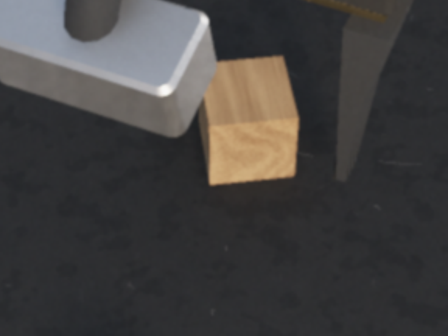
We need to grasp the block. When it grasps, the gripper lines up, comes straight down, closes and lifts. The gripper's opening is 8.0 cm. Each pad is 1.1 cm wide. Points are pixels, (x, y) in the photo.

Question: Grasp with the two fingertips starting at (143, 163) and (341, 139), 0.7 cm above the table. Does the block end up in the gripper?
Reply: Yes
